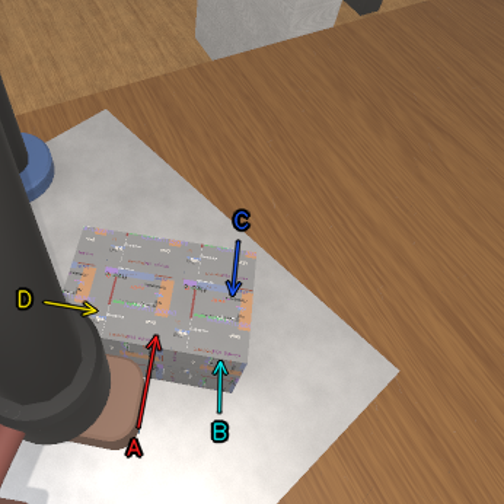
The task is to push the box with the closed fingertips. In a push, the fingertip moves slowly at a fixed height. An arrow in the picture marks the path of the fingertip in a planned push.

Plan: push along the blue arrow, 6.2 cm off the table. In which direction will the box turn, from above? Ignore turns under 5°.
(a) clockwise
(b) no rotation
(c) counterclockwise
a
